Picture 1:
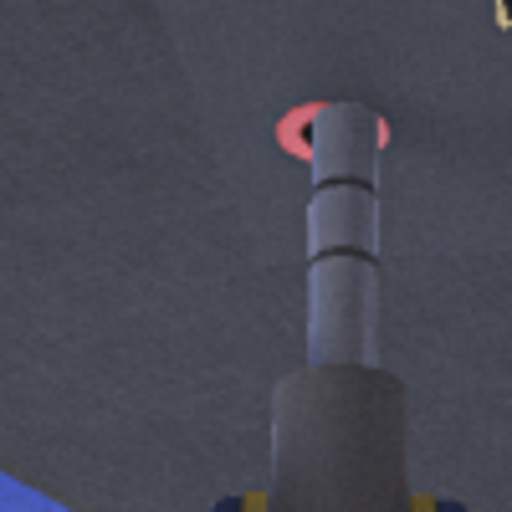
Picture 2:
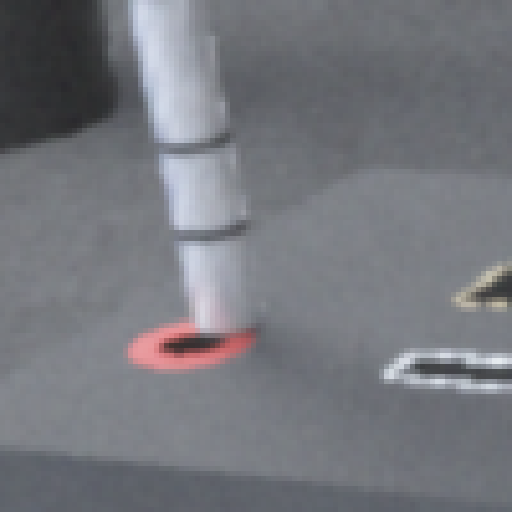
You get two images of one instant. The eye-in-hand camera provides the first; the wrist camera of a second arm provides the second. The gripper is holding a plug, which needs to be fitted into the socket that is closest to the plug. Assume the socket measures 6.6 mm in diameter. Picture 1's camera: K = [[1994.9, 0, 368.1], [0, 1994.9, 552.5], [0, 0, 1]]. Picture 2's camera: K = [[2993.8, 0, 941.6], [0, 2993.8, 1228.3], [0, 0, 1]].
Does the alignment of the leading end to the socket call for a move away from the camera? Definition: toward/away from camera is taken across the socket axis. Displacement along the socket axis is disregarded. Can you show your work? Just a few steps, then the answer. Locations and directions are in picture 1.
Picture 1: leading end at (345, 113), socket at (333, 133)
Picture 2: leading end at (231, 330), socket at (192, 344)
Let g be the gap along the axis, d the offset away from picture 1's camera, and s the offset to the right in picture 1
s ≈ 1.2 mm
In picture 1 it looks -2.0 mm out along the axis: 0.84 g + 0.54 d = -2.0
In picture 2 it looks 0.7 mm out along the axis: 0.95 g - 0.21 d - 0.23 s = 0.7
Solving: g = 0.2 mm, d = -3.9 mm
=> Yes
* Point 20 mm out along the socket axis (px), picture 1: (329, 314)
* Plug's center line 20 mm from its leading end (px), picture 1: (343, 296)
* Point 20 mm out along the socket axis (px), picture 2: (145, 115)
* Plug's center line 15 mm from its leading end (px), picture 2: (197, 161)
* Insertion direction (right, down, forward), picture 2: [0.06, 0.81, 0.59]
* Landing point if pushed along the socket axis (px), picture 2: (231, 332)
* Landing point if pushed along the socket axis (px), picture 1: (345, 111)
